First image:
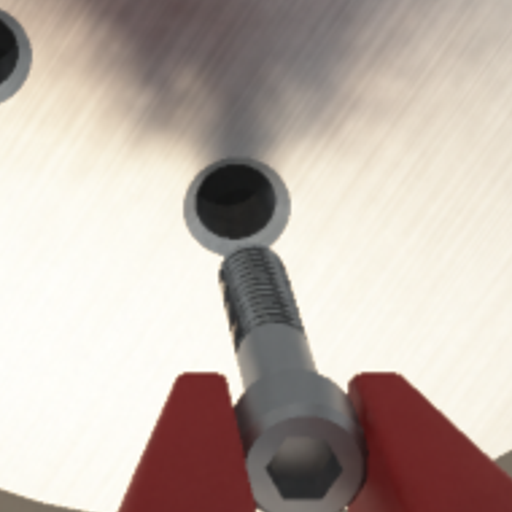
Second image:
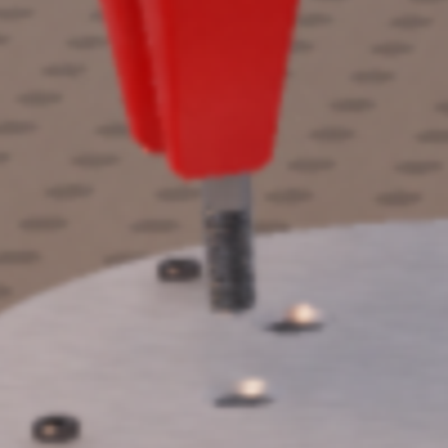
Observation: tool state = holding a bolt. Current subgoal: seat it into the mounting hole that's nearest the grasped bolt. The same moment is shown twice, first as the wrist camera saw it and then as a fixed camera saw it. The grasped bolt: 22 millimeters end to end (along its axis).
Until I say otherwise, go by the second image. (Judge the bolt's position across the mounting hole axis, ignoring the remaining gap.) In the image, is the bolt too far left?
Yes
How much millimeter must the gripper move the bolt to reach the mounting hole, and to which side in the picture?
0.6 mm to the right
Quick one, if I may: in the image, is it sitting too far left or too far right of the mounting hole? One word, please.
left
